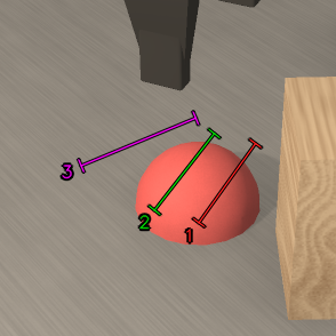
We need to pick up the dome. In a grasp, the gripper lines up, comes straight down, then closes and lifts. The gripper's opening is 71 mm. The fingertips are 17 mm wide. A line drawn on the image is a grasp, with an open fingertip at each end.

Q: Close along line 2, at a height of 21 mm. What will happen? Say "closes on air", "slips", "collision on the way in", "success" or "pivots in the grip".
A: slips
